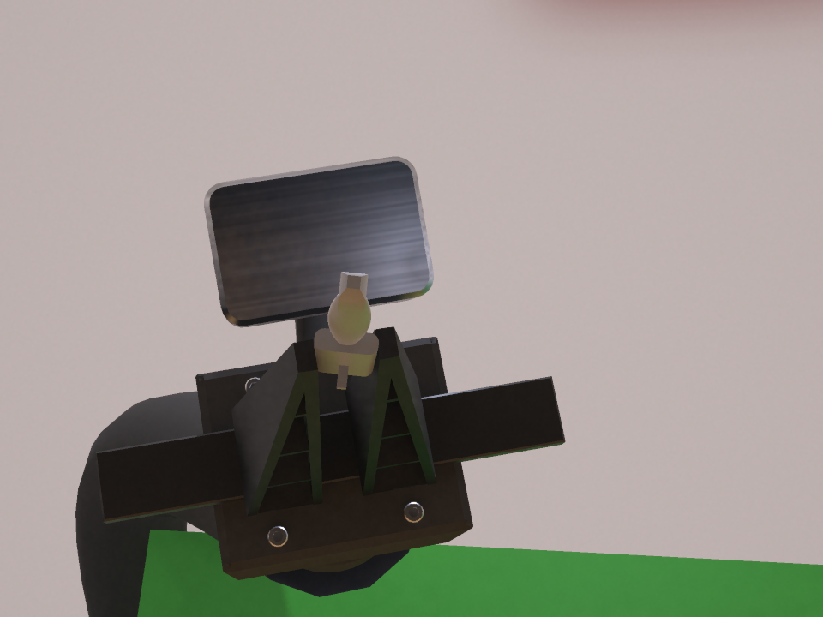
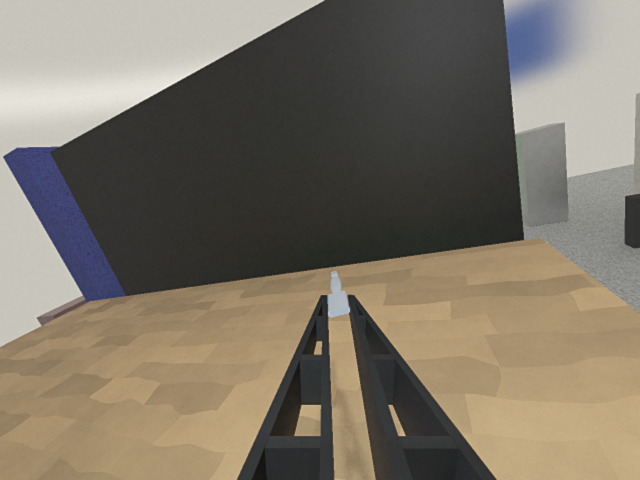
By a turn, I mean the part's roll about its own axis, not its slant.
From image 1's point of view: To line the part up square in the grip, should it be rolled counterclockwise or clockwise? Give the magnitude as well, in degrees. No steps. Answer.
Counterclockwise, 15.3 degrees
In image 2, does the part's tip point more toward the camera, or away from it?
Away
